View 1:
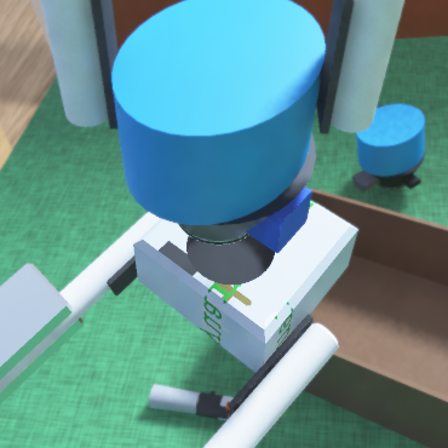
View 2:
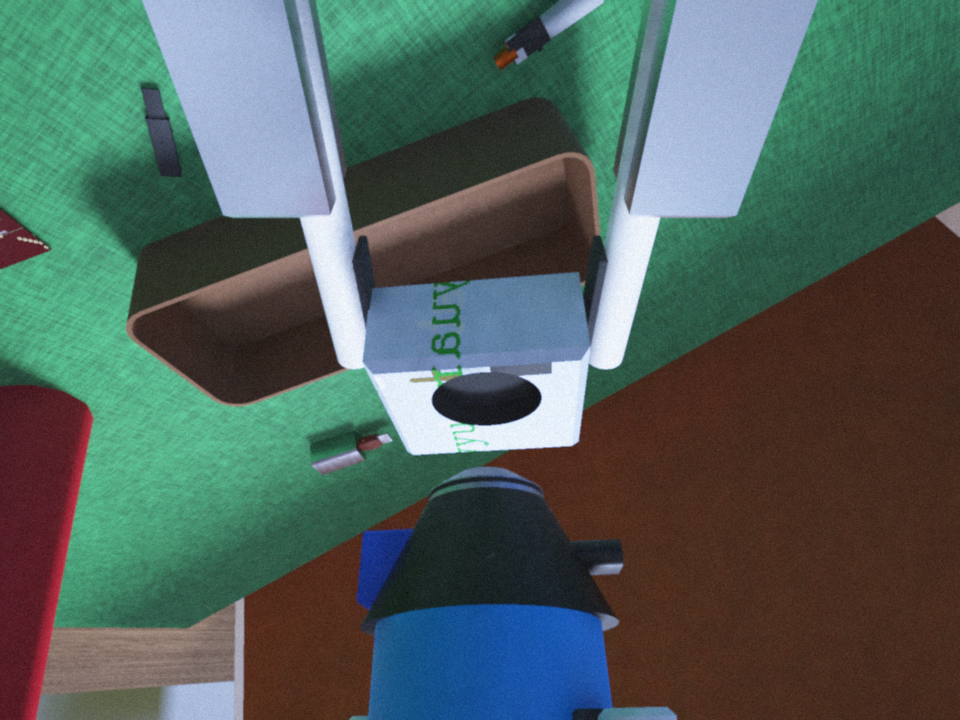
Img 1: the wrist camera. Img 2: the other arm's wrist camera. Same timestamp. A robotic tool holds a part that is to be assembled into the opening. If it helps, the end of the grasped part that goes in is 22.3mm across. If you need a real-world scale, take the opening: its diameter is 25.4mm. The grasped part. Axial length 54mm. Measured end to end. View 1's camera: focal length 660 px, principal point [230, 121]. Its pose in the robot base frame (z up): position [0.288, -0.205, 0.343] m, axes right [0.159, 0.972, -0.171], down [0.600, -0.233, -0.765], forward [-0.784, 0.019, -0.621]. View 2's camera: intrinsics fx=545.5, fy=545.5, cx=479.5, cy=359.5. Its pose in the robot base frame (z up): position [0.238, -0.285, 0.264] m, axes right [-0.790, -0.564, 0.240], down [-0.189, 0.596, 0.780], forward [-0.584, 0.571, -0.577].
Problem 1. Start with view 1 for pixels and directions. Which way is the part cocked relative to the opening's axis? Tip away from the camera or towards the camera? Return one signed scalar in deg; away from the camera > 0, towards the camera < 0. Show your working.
Tip at [218, 216]
50 mm back along its center line: [221, 69]
If it were straight, that would be at [221, 69]
The difference has a component of 0.0 px towards the camera
At about 3.28 px/mm, that's 0.0 / 3.28 = 0.0 mm
Its tail end leans asin(0.0 / 50) = 0° that way
=> 0
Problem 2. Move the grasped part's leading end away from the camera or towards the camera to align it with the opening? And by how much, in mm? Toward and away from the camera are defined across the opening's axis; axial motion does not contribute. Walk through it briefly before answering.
View 1: tip at [218, 216], opening at [230, 245]
View 2: tip at [485, 478], opening at [486, 401]
Let g be the gap along the axis, d the offset away from view 1's camera, and s the offset to the right in view 1
s ≈ -3.8 mm
In view 1 it looks 7.1 mm out along the axis: 0.55 g + 0.83 d + 0.01 s = 7.1
In view 2 it looks 15.2 mm out along the axis: 0.88 g + 0.36 d + 0.32 s = 15.2
Solving: g = 20.8 mm, d = -5.2 mm
=> Away, 5.2 mm
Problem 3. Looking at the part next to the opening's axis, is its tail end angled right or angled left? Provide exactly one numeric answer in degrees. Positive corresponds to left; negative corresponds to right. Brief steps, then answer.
Tip at [218, 216]
50 mm back along its center line: [221, 69]
If it were straight, that would be at [221, 69]
The difference has a component of 0.0 px right
At about 4.95 px/mm, that's 0.0 / 4.95 = 0.0 mm
Its tail end leans asin(0.0 / 50) = 0° that way
=> 0
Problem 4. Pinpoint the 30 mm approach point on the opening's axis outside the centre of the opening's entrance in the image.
[234, 178]
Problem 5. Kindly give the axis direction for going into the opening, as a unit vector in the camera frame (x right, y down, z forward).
[-0.03, 0.70, 0.72]
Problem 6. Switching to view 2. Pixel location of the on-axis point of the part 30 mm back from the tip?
[489, 648]
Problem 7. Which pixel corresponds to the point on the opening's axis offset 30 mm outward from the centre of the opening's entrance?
[490, 533]
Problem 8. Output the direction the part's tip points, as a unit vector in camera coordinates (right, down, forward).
[-0.02, -0.84, 0.55]
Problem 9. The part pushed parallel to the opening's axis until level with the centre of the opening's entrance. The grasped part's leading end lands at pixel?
[483, 387]
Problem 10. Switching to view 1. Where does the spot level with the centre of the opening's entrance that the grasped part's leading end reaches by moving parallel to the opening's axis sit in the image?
[217, 260]
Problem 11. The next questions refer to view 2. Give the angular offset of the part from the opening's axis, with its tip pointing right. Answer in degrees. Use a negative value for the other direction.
0
